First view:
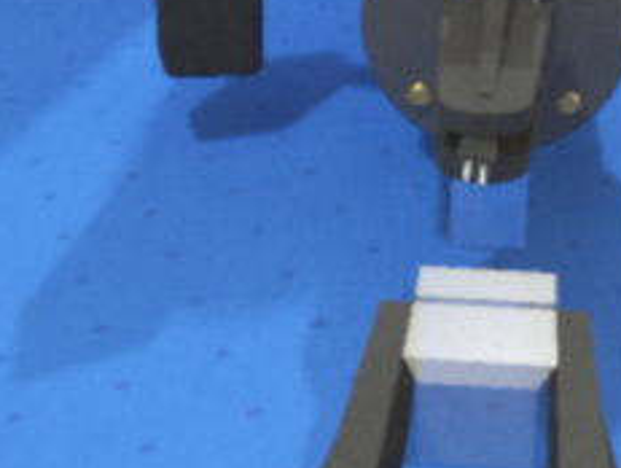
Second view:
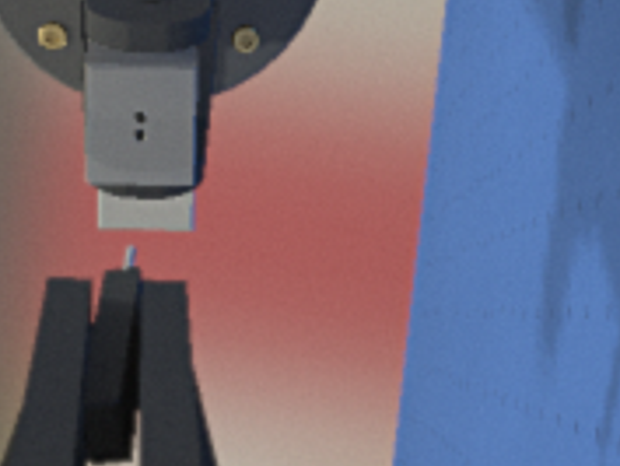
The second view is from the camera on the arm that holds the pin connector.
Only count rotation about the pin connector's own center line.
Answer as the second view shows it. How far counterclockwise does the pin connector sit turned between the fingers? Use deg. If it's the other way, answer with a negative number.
11.6
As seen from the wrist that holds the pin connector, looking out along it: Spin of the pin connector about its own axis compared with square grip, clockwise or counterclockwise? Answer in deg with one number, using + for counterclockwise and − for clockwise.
11.6
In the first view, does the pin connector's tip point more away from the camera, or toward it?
toward
